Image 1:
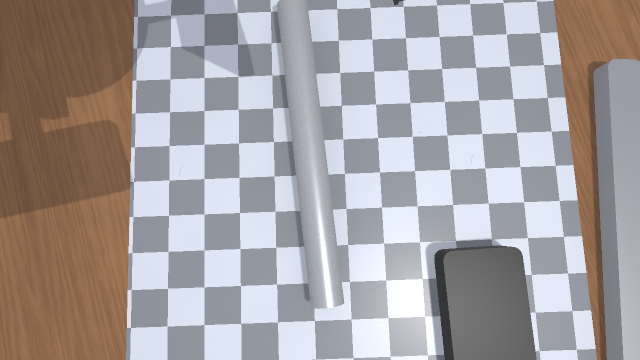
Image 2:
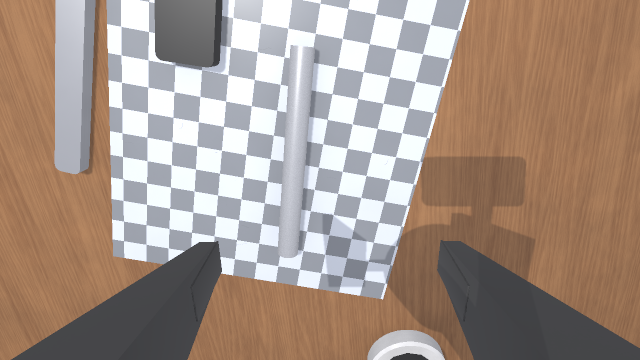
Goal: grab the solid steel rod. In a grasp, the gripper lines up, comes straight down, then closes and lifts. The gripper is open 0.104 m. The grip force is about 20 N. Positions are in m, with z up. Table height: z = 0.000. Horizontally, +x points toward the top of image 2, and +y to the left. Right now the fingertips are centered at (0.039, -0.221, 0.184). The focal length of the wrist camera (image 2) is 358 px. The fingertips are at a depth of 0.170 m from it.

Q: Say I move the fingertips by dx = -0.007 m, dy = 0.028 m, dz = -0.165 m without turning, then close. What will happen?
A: It slips out of the fingers as they lift.
